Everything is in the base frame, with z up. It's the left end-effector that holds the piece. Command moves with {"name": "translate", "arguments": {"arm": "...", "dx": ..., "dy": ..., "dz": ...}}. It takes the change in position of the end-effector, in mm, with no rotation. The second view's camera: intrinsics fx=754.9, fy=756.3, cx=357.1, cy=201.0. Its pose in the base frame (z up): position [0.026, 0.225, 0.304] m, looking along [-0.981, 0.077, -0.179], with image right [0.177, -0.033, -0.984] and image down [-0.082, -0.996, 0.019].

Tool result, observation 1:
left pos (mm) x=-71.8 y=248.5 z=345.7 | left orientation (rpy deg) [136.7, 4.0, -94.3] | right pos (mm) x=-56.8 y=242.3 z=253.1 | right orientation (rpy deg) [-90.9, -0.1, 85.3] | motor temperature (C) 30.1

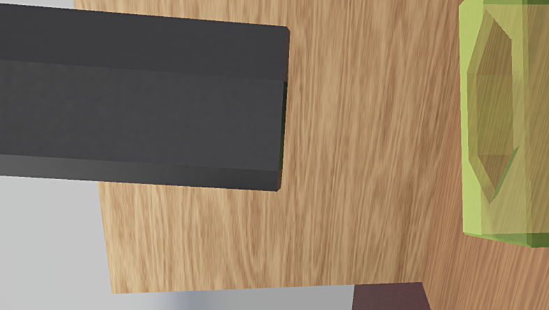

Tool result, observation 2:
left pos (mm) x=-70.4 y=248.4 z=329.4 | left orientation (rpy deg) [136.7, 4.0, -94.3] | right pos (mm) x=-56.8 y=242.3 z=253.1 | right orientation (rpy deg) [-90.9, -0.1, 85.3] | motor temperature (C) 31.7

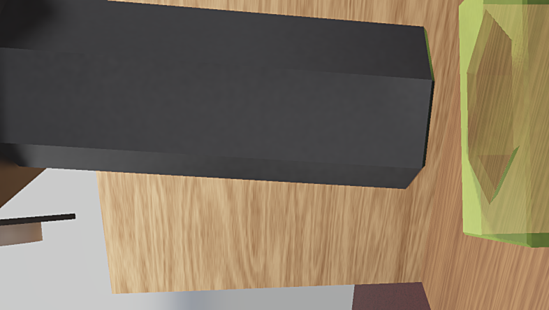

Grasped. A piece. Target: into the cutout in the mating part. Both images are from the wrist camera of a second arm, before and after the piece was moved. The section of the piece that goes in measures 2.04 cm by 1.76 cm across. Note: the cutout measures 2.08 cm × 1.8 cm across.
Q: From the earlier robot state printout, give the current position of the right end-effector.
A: x=-56.8 y=242.3 z=253.1

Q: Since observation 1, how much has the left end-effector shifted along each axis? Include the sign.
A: x=1.4 y=-0.1 z=-16.3
